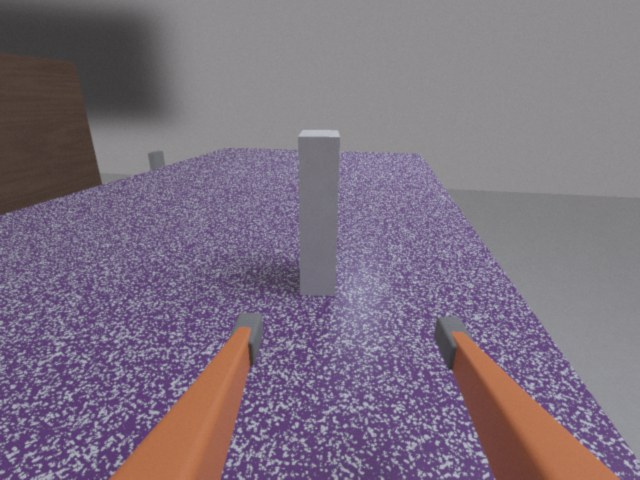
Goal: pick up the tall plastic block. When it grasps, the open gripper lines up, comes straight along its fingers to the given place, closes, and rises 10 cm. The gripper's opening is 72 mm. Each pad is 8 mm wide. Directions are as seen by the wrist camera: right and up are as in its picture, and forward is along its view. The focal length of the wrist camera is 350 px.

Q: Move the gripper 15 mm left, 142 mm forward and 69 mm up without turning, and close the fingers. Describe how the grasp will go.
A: It's held firmly, and lifts cleanly.

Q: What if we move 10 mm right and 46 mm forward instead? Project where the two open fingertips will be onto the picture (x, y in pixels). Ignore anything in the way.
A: [295, 303] and [425, 306]

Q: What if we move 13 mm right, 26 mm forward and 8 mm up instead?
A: [298, 294] and [444, 297]

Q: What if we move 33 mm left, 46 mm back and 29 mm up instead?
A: [122, 262] and [371, 266]

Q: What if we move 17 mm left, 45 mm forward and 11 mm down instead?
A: [246, 324] and [377, 326]
